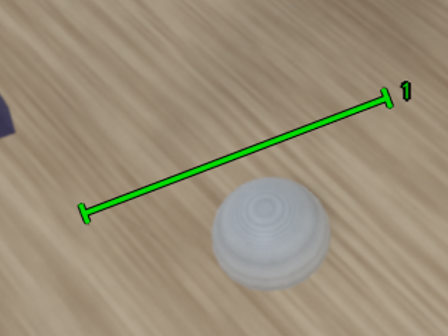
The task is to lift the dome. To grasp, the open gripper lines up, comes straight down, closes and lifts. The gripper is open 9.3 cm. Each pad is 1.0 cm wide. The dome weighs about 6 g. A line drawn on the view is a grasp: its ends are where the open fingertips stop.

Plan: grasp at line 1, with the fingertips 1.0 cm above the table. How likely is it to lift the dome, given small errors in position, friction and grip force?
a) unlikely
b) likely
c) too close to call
a
